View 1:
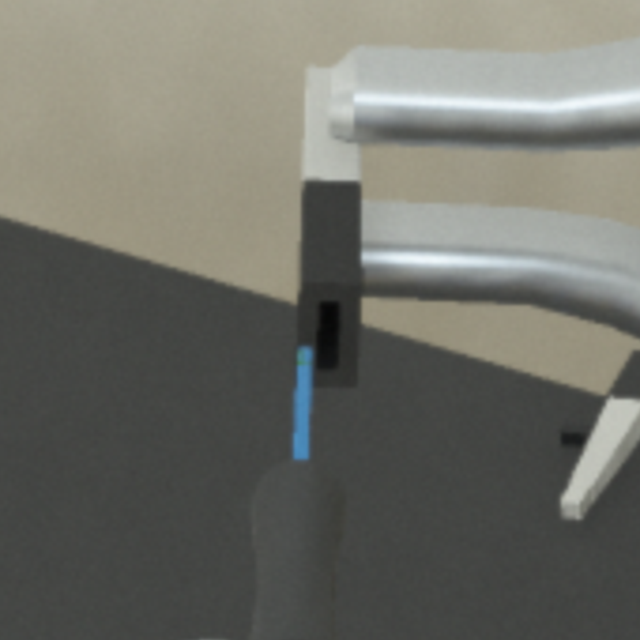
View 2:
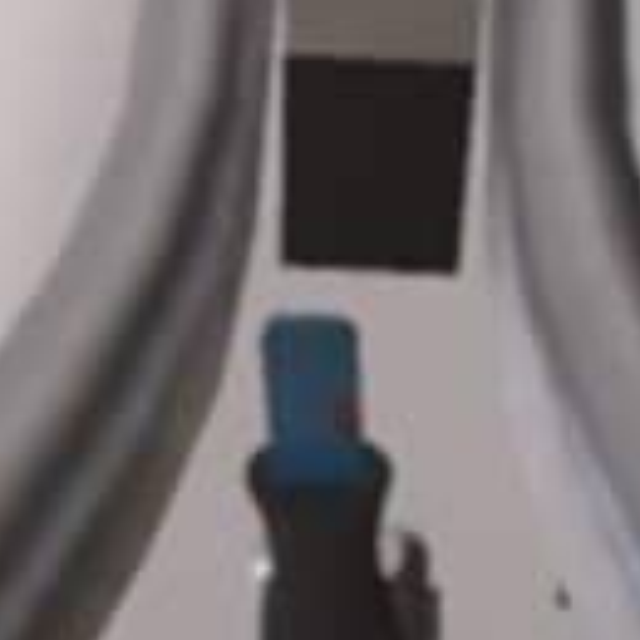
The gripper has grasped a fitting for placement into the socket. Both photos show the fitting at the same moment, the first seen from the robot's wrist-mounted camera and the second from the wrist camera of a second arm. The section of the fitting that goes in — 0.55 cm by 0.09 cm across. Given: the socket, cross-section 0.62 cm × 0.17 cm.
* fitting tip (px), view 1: (304, 371)
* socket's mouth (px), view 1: (328, 336)
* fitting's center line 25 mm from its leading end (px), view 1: (294, 618)
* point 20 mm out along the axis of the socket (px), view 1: (326, 495)
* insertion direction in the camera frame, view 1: [0.04, -0.58, 0.81]
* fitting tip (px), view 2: (307, 318)
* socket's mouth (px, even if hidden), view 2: (371, 235)
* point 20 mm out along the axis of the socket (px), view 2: (359, 455)
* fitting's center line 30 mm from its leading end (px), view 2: (328, 607)
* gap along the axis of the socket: 0.99 cm
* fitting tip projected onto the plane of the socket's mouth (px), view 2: (310, 204)
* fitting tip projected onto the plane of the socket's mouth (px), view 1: (306, 298)
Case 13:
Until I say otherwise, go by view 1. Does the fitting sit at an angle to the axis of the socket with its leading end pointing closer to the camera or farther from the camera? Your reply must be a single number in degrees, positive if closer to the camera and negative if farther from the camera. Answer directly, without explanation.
3
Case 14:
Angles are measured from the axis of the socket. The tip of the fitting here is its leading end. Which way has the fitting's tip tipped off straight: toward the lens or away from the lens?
Toward the lens, by 3°.
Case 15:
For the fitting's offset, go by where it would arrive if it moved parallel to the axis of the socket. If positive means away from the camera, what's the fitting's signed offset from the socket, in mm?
-3.2 mm
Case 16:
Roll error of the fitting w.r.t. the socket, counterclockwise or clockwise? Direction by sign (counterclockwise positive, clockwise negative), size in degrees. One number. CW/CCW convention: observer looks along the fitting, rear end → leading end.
0
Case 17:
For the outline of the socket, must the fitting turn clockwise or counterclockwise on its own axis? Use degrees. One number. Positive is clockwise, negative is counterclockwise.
0
